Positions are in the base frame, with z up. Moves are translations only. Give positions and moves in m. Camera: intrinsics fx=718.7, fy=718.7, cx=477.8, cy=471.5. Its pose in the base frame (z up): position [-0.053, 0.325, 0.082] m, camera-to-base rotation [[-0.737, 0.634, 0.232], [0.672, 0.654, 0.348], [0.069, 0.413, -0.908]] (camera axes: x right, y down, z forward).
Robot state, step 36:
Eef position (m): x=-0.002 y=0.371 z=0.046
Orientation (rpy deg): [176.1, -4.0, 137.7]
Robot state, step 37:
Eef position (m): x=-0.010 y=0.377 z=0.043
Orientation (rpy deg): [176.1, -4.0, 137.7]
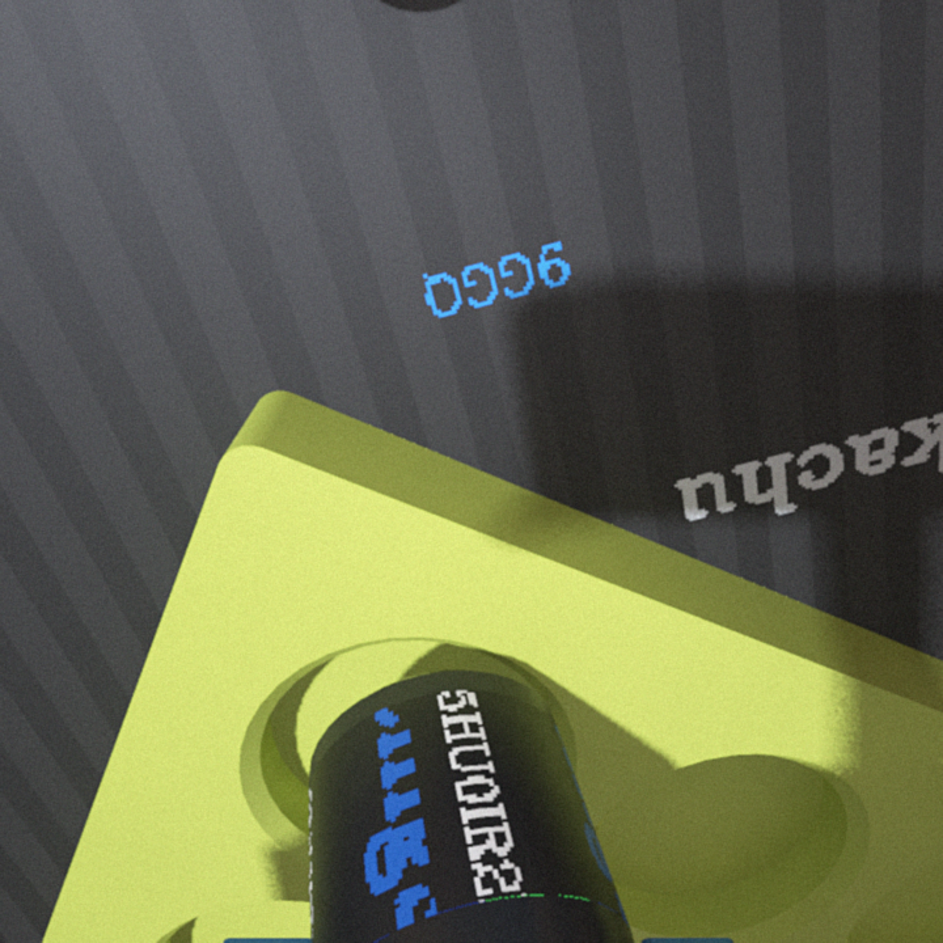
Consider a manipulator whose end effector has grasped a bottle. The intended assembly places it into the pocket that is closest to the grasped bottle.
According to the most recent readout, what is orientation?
[176.1, -4.0, 137.7]
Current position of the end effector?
x=-0.010 y=0.377 z=0.043
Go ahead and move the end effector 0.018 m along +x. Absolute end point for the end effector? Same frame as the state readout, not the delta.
x=0.008 y=0.377 z=0.043
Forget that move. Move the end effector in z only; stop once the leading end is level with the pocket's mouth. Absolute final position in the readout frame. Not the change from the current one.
x=-0.010 y=0.377 z=0.041
